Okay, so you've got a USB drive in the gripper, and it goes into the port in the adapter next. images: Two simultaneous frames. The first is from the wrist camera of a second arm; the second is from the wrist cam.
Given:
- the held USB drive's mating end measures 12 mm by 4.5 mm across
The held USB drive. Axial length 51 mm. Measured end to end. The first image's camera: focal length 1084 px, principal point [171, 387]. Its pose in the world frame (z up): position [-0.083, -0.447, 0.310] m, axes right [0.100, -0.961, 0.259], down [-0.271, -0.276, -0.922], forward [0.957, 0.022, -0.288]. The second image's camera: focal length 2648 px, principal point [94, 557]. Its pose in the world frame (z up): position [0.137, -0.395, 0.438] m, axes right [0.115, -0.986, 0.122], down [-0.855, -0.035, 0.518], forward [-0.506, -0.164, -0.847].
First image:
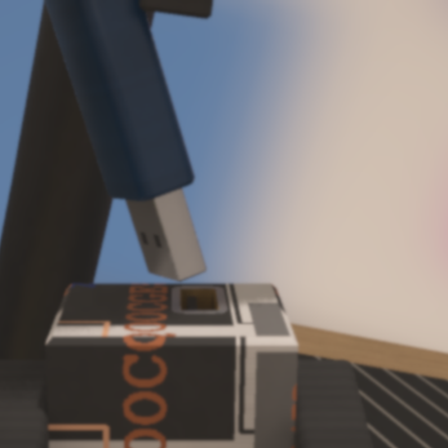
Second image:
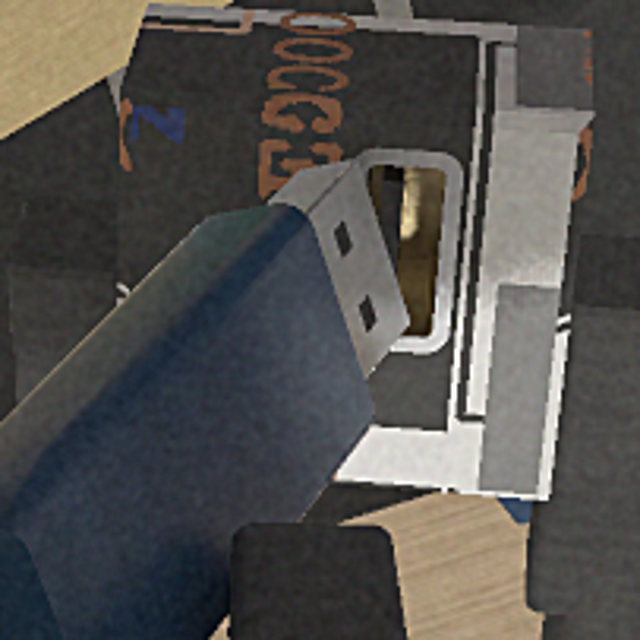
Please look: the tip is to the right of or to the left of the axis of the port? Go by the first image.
Left
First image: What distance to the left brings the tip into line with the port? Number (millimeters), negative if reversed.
-3.0
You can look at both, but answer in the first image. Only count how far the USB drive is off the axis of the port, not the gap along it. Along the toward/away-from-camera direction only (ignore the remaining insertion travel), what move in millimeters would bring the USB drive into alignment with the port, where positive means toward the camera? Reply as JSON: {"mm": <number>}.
{"mm": 1.8}
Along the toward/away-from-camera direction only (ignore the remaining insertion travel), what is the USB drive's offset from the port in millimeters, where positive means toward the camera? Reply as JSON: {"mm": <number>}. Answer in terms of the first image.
{"mm": -1.8}
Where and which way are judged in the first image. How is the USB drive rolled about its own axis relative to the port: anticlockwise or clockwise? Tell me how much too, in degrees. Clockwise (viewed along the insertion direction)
22.4 degrees anticlockwise
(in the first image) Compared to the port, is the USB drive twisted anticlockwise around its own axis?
Yes
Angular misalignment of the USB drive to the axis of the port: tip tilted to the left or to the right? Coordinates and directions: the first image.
Right
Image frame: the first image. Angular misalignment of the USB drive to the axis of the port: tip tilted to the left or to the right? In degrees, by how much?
17.2 degrees right
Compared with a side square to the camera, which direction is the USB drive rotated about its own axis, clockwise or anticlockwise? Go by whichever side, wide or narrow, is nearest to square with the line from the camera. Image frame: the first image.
Anticlockwise
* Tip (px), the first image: [177, 272]
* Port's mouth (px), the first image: [198, 299]
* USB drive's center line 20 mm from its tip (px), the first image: [133, 133]
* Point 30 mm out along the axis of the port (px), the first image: [200, 76]
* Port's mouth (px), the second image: [400, 252]
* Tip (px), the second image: [355, 246]
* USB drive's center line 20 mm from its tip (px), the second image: [239, 379]
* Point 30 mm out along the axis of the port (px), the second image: [378, 482]
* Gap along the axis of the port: 3.4 mm
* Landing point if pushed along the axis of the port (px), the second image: [358, 224]
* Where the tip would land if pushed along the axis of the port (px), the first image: [177, 296]
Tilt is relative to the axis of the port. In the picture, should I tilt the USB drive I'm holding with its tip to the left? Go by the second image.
Yes
